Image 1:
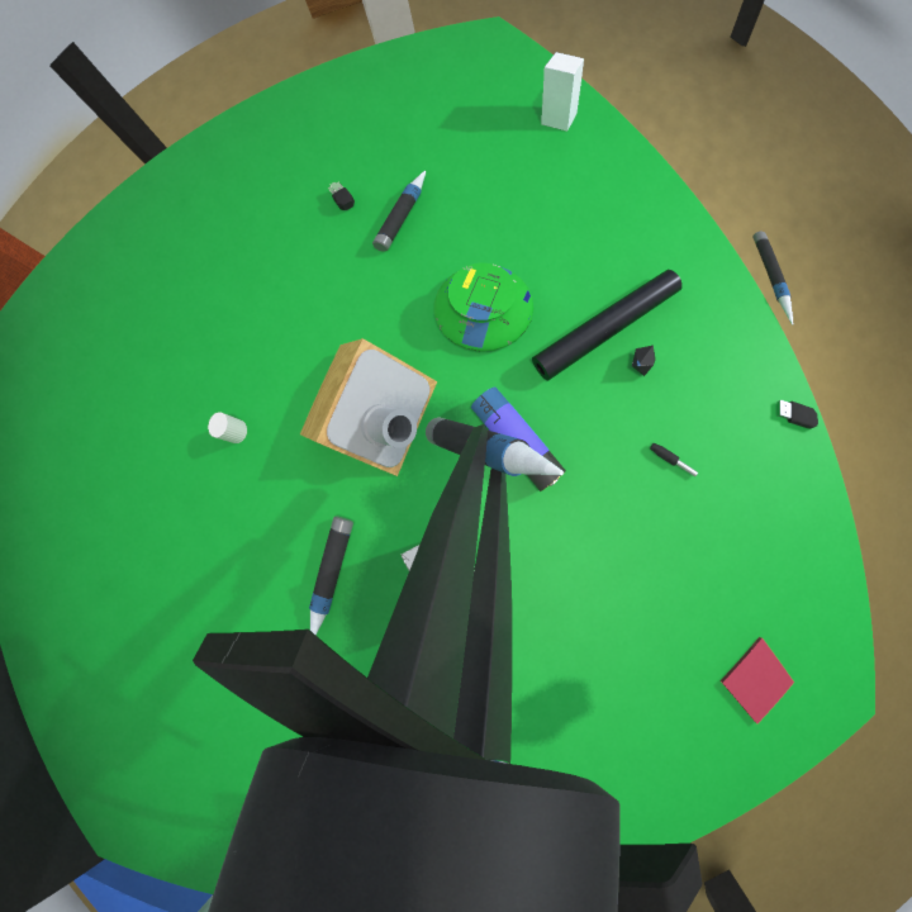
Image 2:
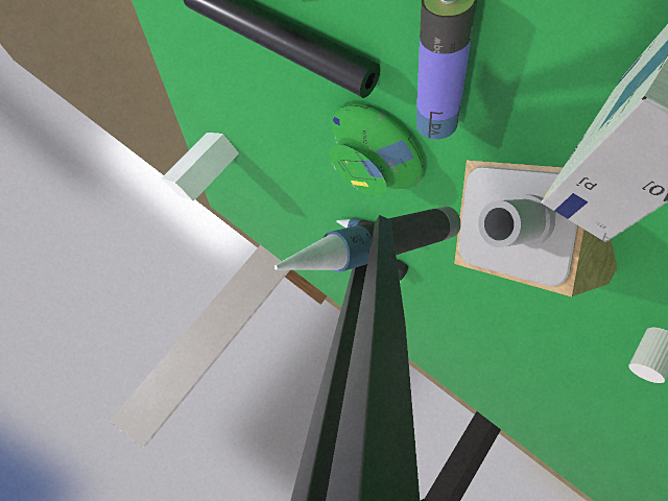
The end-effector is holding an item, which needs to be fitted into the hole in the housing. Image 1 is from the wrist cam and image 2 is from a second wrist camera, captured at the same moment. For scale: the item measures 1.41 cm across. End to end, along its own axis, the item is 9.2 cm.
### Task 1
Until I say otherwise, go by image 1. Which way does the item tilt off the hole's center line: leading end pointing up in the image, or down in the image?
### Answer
up

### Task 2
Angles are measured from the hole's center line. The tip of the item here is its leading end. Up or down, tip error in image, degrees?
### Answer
Up 4°

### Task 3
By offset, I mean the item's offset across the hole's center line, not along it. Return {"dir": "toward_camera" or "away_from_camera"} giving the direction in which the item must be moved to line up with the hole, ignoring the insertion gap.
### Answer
{"dir": "toward_camera"}

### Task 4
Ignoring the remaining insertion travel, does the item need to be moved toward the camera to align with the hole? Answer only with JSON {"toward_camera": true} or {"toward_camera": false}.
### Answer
{"toward_camera": true}

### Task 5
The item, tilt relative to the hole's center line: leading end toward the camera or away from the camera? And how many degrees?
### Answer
5 degrees away

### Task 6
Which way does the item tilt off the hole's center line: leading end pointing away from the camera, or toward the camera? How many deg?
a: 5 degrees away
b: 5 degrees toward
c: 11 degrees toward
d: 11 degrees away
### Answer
a
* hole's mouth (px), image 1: (399, 428)
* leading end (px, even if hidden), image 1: (437, 431)
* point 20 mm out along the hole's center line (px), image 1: (416, 432)
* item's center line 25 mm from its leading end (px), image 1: (461, 439)
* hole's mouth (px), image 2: (498, 224)
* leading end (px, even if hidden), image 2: (447, 222)
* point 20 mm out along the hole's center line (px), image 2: (473, 226)
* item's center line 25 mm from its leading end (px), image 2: (412, 231)
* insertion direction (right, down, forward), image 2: [0.78, -0.10, 0.62]
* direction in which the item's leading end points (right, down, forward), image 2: [0.73, -0.19, 0.66]
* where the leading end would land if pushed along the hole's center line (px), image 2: (493, 217)
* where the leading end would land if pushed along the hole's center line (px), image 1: (405, 425)
